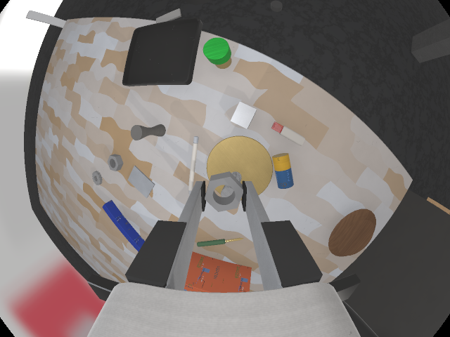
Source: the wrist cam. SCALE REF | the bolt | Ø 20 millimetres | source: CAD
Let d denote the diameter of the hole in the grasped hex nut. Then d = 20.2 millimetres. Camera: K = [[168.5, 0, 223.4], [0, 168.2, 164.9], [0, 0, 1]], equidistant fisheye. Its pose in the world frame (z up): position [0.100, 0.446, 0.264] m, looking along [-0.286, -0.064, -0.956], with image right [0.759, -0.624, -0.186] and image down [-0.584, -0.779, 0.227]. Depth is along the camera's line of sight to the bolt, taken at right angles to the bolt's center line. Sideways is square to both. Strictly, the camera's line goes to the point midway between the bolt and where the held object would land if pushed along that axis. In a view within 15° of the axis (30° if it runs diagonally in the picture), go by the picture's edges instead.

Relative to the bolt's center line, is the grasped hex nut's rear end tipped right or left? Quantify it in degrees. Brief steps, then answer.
Leading end at [223, 188]
10 mm back along its center line: [223, 192]
If it were straight, that would be at [222, 192]
The difference has a component of 1.9 px right
At about 1.06 px/mm, that's 1.9 / 1.06 = 1.8 mm
Its rear end leans asin(1.8 / 10) = 10° that way, so its leading end points left
Answer: Right, 10°

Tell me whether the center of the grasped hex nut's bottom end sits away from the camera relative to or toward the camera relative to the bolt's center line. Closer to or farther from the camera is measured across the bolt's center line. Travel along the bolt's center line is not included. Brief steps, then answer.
Leading end at [223, 188], bolt at [228, 194]
Gap along the axis ≈ 32.5 mm
Pushed straight on, it lands at [229, 178]
Its miss has a component of 15.1 px toward the camera
Scale that way ≈ 0.77 px/mm
Offset = 15.1 / 0.77 = 19.6 mm
Answer: Toward

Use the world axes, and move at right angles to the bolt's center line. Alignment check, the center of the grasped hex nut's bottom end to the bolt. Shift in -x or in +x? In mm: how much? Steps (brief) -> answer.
Move right ≈ 7.5 mm, along [0.47, -0.88, 0.00]
Move away from the camera ≈ 19.7 mm, along [-0.88, -0.47, 0.00]
x: 7.5 × 0.47 + 19.7 × -0.88 = -13.8 mm
Answer: -x, 13.8 mm

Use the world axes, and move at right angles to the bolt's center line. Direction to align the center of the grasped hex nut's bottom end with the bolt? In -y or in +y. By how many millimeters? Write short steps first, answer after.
Move right ≈ 7.5 mm, along [0.47, -0.88, 0.00]
Move away from the camera ≈ 19.7 mm, along [-0.88, -0.47, 0.00]
y: 7.5 × -0.88 + 19.7 × -0.47 = -15.9 mm
Answer: -y, 15.9 mm

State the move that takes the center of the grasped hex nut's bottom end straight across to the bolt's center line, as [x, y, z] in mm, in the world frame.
[-13.8, -15.9, 0.0]

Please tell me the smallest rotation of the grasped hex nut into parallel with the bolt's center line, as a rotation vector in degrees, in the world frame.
[-7, -8, 0]
